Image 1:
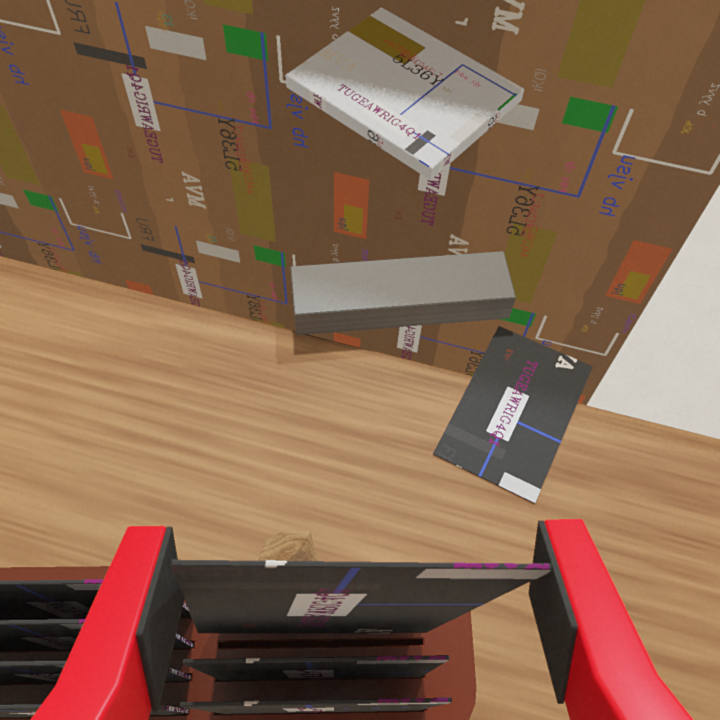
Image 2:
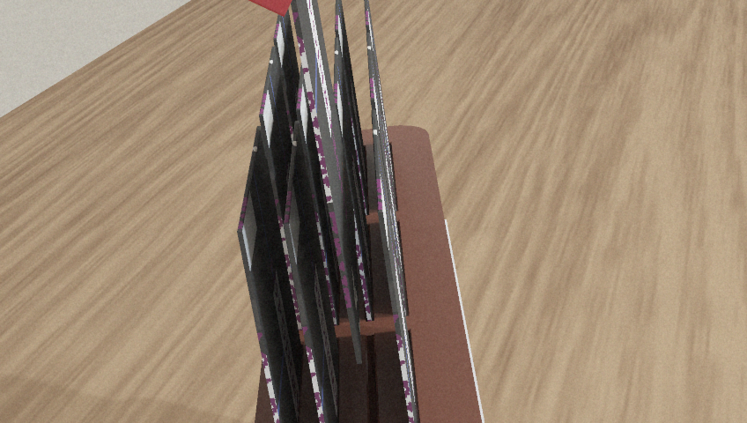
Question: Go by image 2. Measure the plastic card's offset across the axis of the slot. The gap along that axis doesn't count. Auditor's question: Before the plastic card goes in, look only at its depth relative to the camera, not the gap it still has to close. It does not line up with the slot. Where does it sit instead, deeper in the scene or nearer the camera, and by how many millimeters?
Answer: Deeper in the scene, 1.3 mm
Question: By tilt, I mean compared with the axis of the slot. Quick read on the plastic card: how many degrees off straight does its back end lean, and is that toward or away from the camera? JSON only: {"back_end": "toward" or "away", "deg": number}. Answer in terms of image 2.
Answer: {"back_end": "toward", "deg": 6}
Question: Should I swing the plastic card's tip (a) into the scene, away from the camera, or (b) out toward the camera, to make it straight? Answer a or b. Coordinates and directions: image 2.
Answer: b
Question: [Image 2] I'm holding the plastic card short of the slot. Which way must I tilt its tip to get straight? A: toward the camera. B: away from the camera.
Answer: A
